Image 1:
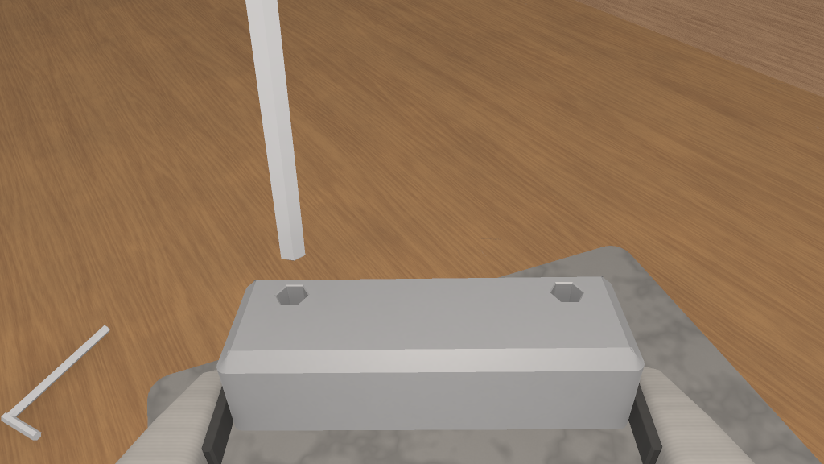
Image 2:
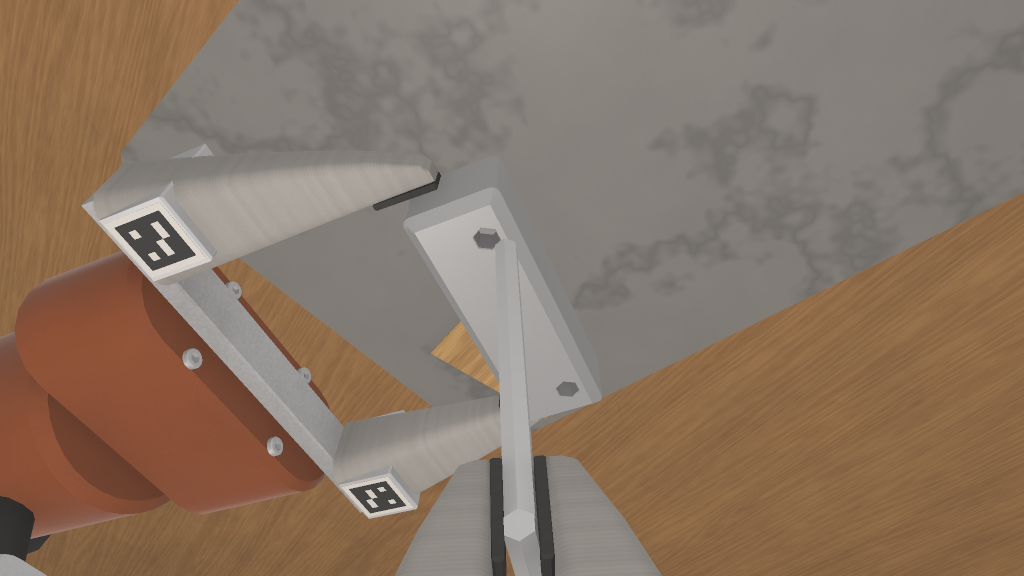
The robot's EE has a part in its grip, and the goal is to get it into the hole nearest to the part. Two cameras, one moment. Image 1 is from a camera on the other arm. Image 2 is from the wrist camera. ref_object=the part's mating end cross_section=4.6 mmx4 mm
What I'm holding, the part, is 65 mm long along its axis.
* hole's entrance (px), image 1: [292, 294]
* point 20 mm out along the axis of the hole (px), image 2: [482, 300]
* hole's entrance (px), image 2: [486, 239]
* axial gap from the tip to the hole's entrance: 5.3 mm
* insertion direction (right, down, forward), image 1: [0.03, 0.82, 0.57]
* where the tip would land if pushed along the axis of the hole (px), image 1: [297, 278]

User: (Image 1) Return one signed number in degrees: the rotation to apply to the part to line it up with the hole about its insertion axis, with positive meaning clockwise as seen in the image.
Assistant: -13.8

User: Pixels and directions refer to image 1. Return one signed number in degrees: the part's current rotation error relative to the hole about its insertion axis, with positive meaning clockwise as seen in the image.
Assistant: 13.8
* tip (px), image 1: [292, 254]

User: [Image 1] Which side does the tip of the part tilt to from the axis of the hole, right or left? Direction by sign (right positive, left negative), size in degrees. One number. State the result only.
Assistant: -2.4

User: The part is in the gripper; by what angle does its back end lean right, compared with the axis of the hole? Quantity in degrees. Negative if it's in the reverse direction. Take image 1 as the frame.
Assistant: 2.4

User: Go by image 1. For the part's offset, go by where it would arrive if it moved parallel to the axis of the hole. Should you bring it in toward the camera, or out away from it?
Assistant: In toward the camera
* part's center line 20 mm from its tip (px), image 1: [279, 145]
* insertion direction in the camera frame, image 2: [0.01, -0.60, 0.80]
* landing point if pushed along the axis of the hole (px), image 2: [506, 232]
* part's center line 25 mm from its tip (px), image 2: [510, 332]

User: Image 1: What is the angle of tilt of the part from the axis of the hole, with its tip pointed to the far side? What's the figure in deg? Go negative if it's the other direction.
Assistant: -1.5

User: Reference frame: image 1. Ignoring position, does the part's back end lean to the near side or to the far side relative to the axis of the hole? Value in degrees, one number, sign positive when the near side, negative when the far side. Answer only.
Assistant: -1.5
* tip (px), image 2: [506, 247]

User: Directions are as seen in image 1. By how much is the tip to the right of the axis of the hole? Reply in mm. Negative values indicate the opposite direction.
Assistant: 1.3

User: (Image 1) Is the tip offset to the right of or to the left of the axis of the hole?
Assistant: right
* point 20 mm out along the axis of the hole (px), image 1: [272, 192]
